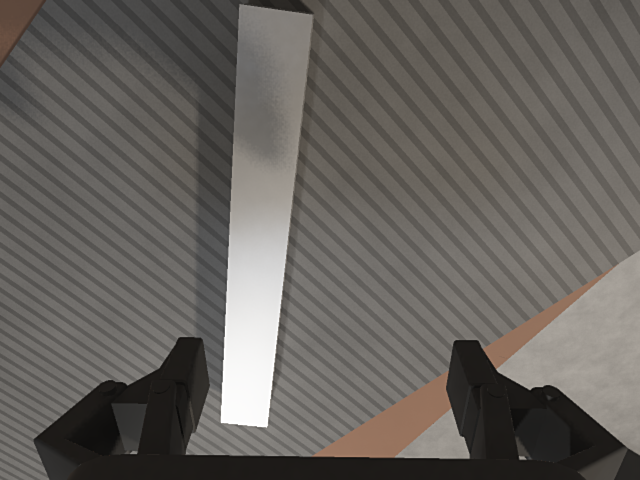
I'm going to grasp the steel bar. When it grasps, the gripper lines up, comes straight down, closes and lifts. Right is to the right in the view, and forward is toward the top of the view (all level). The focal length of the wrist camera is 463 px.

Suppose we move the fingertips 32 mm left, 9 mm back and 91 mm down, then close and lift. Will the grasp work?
Yes.

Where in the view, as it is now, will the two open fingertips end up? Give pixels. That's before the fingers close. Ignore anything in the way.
[188, 253] and [344, 254]

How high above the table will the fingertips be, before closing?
6 mm

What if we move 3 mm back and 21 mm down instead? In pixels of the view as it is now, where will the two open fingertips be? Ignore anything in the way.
[220, 330] and [435, 332]

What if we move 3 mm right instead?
[215, 362] and [457, 365]

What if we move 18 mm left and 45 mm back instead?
[174, 452] and [387, 455]

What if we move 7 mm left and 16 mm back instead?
[192, 396] and [423, 399]

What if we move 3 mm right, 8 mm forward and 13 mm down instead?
[222, 321] and [453, 323]

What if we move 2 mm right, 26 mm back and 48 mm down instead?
[242, 333] and [422, 335]
